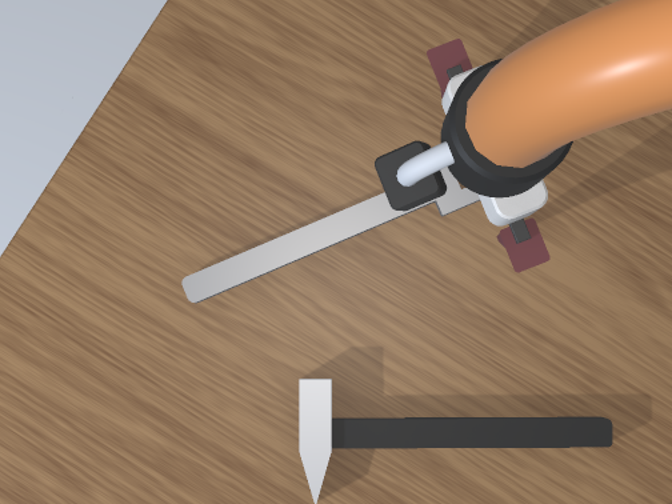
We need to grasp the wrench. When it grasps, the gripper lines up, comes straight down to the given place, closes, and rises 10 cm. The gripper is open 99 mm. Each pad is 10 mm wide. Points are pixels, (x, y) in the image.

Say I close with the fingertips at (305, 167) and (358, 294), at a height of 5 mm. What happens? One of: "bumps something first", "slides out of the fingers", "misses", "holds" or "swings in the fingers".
holds
